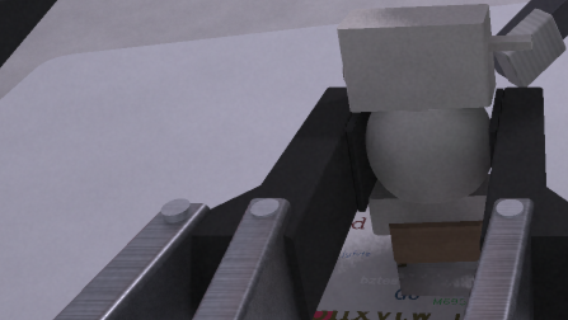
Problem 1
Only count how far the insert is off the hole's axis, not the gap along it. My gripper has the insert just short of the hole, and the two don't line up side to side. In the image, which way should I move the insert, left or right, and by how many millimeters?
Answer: Right, 3 mm

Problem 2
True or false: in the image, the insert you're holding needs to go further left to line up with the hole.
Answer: False

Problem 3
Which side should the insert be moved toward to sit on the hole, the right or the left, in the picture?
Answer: right

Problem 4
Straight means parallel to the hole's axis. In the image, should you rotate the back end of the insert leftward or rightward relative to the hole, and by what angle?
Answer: Rightward, 4°

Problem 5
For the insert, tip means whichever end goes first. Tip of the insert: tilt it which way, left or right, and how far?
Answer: 4° to the left

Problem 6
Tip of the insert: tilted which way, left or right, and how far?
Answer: 4° to the right

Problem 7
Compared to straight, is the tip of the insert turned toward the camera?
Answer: Yes

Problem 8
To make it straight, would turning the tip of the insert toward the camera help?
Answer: No

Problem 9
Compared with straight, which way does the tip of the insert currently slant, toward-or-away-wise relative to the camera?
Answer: Toward the camera

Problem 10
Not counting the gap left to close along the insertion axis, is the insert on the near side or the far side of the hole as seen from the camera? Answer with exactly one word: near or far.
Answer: far
